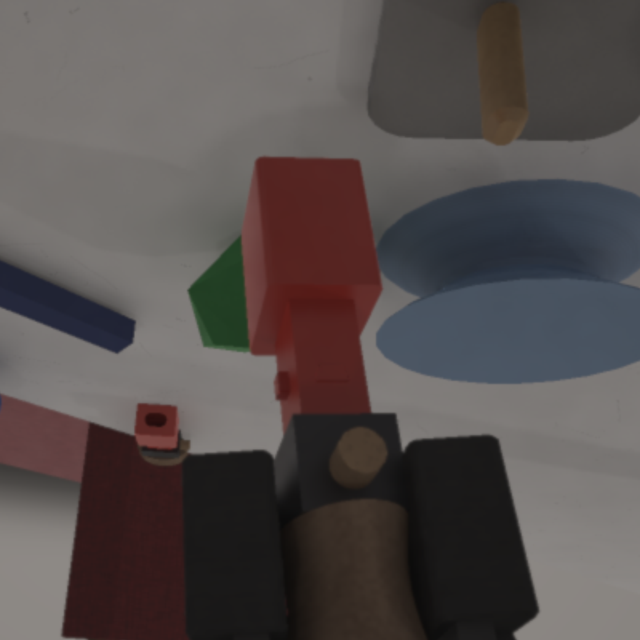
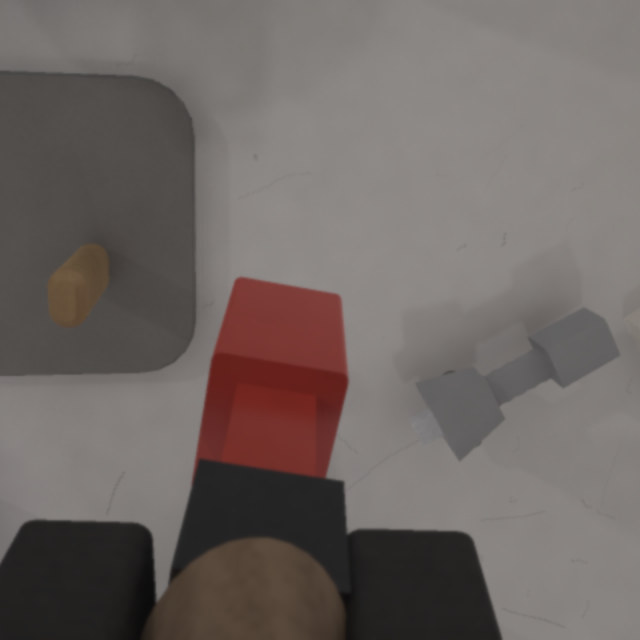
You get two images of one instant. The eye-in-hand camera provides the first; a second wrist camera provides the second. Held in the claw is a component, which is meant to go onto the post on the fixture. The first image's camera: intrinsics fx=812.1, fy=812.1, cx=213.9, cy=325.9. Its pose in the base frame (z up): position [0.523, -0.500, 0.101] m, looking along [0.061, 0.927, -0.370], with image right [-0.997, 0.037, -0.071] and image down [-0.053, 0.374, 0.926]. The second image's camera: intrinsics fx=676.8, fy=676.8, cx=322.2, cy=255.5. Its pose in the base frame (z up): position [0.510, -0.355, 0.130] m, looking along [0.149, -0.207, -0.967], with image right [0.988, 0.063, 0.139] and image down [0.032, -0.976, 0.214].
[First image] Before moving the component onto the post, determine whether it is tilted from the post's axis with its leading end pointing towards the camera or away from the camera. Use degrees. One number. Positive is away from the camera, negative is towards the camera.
7
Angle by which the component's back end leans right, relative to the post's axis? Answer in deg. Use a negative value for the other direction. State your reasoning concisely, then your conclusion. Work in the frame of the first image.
Leading end at [297, 199]
50 mm back along its center line: [335, 508]
If it were straight, that would be at [285, 521]
The difference has a component of 55.7 px right
At about 7.67 px/mm, that's 55.7 / 7.67 = 7.3 mm
Its back end leans asin(7.3 / 50) = 8° that way, so its leading end points left
Final answer: 8
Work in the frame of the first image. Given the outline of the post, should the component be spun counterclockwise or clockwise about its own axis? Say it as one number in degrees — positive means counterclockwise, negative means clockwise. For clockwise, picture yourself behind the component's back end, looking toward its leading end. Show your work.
Across its leading end, its midline runs from [247, 198] to [346, 200]
Matched to the post, that would run from [247, 203] to [347, 195]
So it's rolled about 9° clockwise
Final answer: 9
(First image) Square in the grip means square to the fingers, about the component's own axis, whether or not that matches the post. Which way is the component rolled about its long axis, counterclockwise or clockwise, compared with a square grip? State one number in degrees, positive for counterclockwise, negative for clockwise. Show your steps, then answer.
Across its leading end, its midline runs from [247, 198] to [346, 200]
Square in the fingers, that would run from [247, 203] to [347, 195]
So it's rolled about 9° clockwise
Final answer: -9
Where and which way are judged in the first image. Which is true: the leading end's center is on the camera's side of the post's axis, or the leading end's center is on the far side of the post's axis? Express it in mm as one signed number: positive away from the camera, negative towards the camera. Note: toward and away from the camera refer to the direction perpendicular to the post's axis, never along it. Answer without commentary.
-7.7
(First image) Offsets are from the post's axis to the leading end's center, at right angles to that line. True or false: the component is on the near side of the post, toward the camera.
True
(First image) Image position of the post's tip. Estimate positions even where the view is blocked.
[505, 133]
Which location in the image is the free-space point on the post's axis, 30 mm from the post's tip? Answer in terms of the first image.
[517, 301]
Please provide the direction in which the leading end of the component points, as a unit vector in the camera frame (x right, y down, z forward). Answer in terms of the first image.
[-0.04, -0.86, 0.51]
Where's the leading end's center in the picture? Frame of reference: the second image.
[277, 344]
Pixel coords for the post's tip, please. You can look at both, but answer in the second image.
[65, 301]
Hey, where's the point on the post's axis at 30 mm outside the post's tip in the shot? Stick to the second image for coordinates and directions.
[8, 370]
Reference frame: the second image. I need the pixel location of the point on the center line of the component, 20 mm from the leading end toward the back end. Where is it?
[269, 422]
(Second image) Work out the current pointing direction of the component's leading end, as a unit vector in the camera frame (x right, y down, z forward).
[-0.01, -0.35, 0.94]
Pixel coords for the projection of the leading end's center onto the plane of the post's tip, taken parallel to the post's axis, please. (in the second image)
[271, 314]
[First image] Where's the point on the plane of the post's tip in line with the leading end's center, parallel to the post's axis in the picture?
[300, 119]
